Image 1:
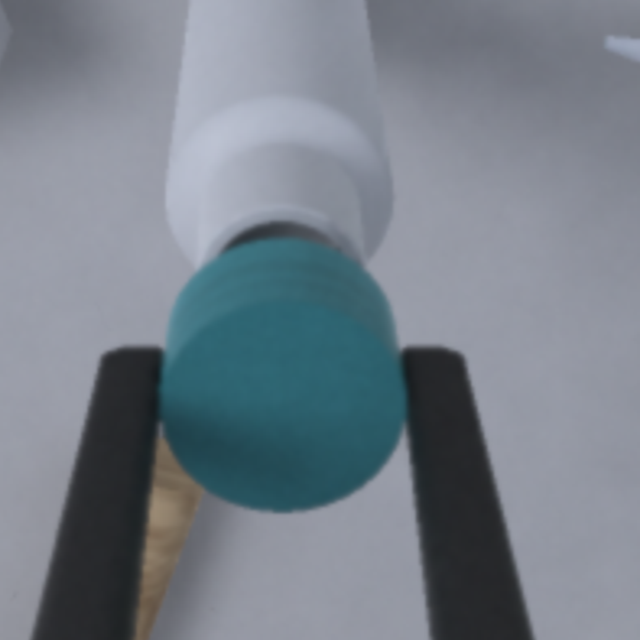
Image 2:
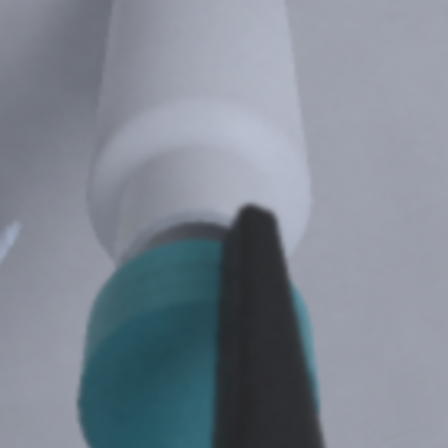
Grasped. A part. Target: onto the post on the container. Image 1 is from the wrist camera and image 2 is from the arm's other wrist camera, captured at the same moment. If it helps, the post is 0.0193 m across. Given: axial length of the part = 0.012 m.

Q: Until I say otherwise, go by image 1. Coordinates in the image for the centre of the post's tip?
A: [280, 284]
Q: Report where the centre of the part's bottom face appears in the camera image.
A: [281, 339]
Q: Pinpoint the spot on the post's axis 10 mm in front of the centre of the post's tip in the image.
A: [281, 334]
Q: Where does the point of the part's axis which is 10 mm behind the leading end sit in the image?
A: [283, 396]
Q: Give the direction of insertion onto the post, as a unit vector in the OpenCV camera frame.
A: [-0.01, -0.29, 0.96]
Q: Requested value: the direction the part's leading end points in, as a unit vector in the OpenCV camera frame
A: [-0.02, -0.30, 0.95]
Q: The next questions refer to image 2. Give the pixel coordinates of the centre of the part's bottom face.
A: [199, 338]
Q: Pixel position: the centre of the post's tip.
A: [199, 283]
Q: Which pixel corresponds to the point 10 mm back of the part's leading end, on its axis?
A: [198, 394]
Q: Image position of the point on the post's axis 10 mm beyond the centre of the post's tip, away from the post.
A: [199, 332]
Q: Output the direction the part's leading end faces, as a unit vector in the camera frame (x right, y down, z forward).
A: [0.01, -0.30, 0.95]
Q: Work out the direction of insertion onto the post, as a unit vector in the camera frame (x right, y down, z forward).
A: [0.01, -0.30, 0.96]
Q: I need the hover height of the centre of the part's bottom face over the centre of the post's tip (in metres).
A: 0.0110
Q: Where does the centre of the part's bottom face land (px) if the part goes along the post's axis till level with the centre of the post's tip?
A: [199, 283]
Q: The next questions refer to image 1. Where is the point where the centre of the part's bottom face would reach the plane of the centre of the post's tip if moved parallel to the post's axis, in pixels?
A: [280, 284]
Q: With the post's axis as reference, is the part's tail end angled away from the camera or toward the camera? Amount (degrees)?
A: 0 deg
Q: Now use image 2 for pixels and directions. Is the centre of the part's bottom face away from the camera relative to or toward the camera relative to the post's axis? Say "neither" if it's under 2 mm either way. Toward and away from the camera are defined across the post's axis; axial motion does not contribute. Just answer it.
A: neither
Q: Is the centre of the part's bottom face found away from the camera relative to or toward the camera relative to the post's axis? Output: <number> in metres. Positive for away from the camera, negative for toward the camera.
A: 0.0000
